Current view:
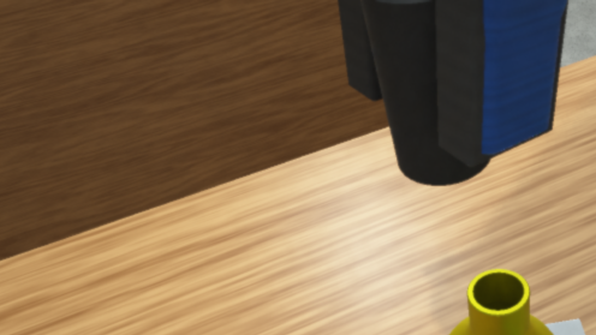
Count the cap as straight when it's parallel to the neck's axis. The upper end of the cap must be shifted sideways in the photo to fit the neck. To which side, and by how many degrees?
Right, 2°
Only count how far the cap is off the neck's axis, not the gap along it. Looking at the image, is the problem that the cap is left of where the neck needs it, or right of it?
It's left of it.
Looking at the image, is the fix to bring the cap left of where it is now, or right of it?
The fix is to bring it right.
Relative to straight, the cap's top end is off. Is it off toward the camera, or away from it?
toward
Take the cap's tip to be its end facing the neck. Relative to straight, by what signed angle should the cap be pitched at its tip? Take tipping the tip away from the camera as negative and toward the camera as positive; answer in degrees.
+2°
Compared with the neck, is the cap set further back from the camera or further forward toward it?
Further back
